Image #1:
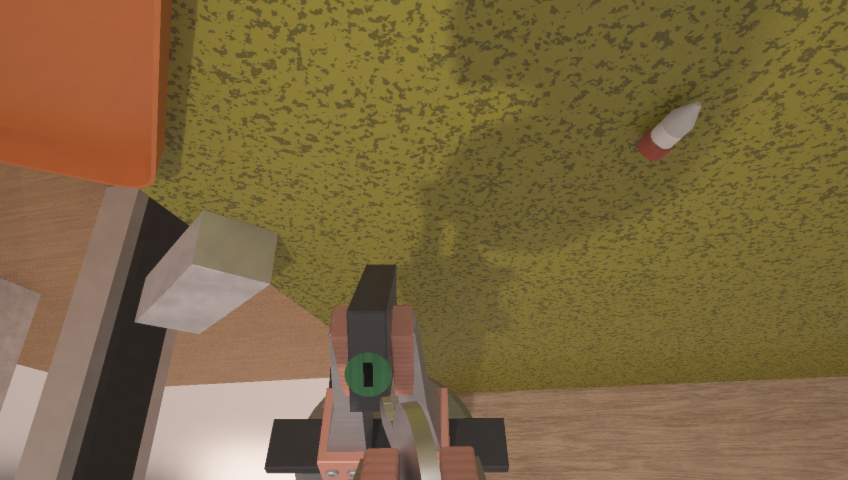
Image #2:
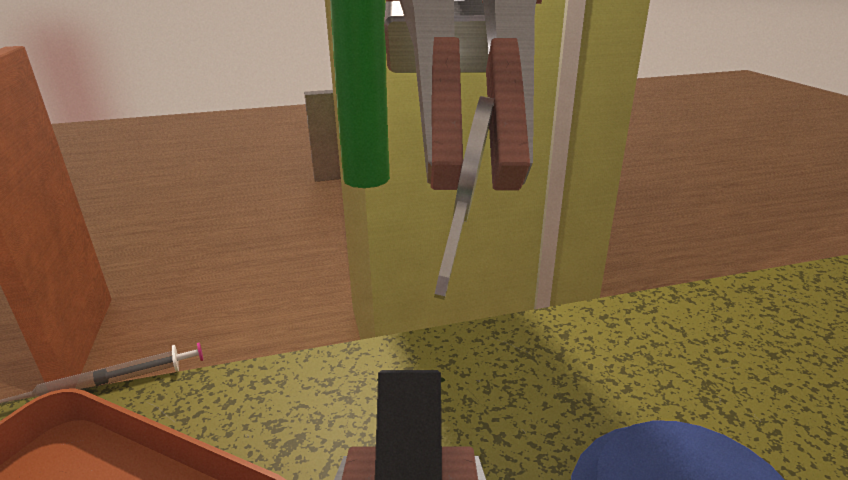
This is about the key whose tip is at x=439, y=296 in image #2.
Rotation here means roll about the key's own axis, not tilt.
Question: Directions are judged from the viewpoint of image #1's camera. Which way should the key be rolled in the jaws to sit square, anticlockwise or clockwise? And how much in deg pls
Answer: 0°
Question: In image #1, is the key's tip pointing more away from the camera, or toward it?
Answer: Away
